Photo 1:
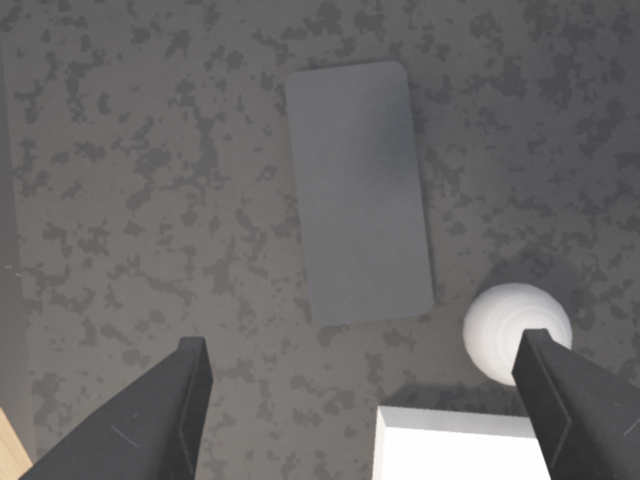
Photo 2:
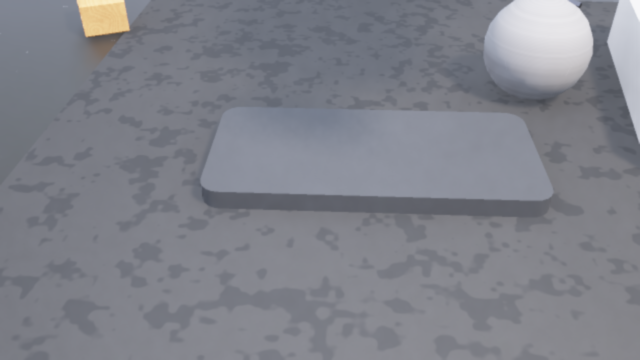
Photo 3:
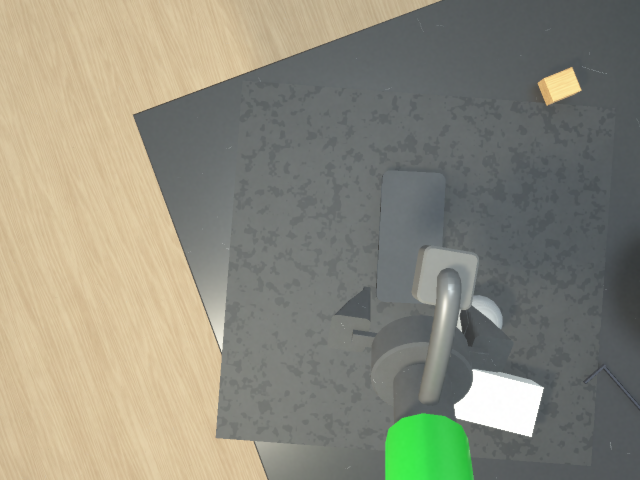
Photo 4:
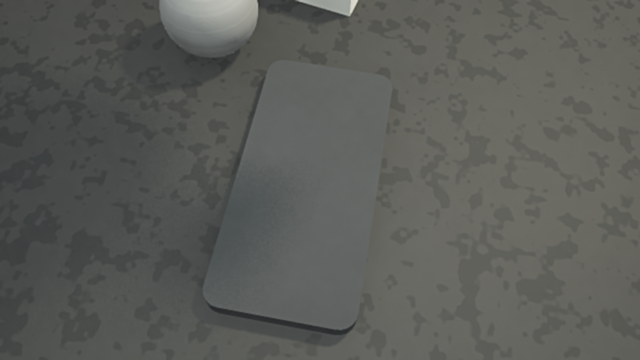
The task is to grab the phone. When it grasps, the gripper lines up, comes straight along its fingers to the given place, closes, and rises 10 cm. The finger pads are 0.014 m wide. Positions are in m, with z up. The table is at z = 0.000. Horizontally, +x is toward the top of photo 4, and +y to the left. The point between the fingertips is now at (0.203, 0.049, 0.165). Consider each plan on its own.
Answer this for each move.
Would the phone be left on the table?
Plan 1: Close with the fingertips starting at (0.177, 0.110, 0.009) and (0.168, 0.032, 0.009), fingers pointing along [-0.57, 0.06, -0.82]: No.
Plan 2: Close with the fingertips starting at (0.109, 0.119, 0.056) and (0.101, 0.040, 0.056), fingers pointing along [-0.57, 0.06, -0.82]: Yes.
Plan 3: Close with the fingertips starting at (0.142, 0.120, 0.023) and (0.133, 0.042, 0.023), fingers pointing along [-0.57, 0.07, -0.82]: Yes.
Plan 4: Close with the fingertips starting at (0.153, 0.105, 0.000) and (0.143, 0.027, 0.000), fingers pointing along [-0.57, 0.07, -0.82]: Yes.
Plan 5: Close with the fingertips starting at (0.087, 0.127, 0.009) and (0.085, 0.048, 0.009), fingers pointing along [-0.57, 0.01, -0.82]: No.
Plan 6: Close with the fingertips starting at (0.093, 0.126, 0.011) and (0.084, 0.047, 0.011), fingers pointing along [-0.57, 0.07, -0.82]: No.
